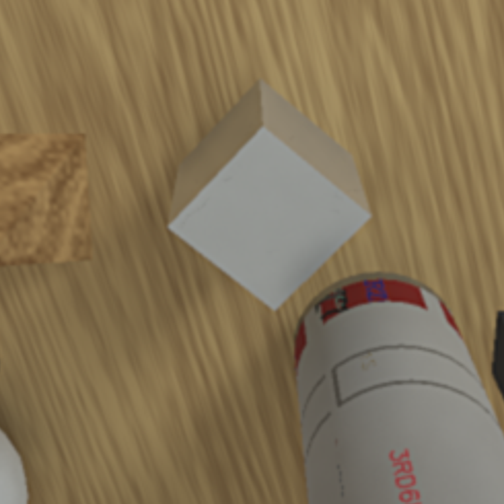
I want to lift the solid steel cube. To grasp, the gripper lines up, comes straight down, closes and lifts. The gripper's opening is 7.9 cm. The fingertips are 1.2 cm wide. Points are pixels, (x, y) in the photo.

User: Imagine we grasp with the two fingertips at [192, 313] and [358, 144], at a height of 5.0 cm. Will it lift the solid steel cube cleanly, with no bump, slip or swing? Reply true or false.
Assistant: false
